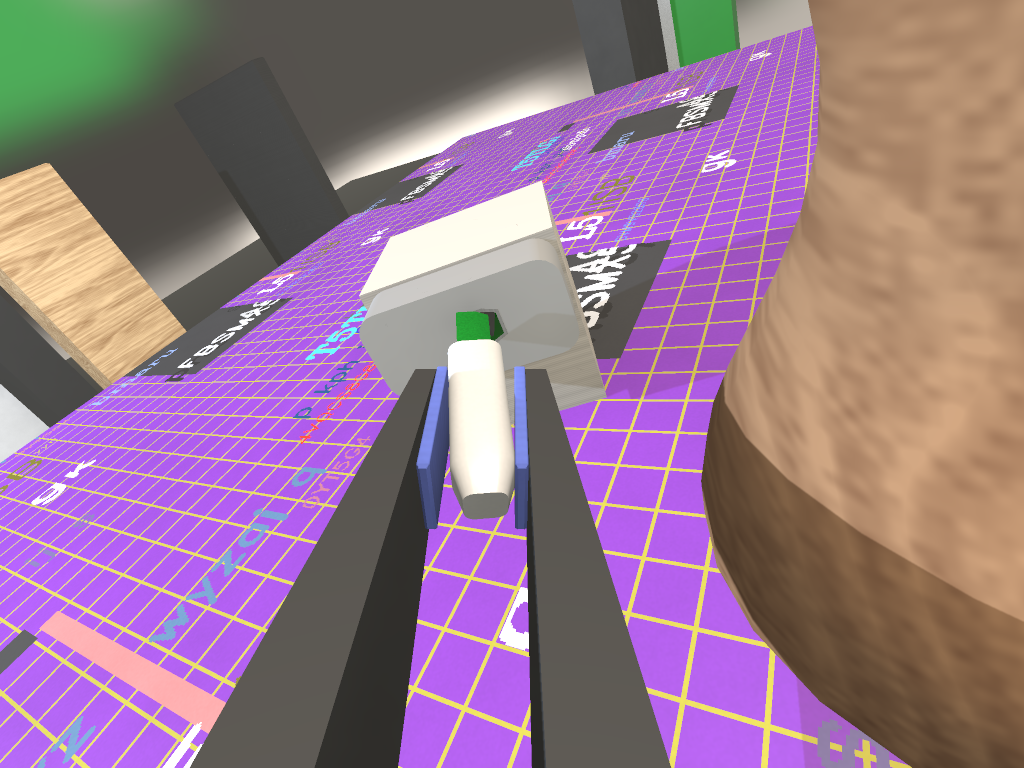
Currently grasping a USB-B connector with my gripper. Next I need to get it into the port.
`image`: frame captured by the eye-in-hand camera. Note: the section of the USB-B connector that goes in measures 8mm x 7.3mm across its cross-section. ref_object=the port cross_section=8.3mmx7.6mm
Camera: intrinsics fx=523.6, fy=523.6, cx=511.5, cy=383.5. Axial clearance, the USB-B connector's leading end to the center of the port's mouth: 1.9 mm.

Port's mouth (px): [484, 327]
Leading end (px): [472, 324]
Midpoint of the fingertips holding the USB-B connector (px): [482, 396]
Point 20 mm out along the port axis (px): [481, 374]
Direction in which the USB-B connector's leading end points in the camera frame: [-0.10, -0.71, 0.70]
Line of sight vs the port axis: 29°
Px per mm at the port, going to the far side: 3.7
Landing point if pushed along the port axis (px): [473, 320]
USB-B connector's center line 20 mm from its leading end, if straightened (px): [467, 371]
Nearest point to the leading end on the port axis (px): [484, 331]
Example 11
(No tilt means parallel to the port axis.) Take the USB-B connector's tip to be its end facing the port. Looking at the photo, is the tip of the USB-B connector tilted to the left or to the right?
To the left.
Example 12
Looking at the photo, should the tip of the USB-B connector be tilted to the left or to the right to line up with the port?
To the right.
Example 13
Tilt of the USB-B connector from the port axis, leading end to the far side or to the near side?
Near side
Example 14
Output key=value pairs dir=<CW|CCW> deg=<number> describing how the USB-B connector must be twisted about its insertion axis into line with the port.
dir=CCW deg=20
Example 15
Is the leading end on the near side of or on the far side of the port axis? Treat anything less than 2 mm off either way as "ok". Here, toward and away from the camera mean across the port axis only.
ok
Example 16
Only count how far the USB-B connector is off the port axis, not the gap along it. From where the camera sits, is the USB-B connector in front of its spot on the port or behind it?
in front
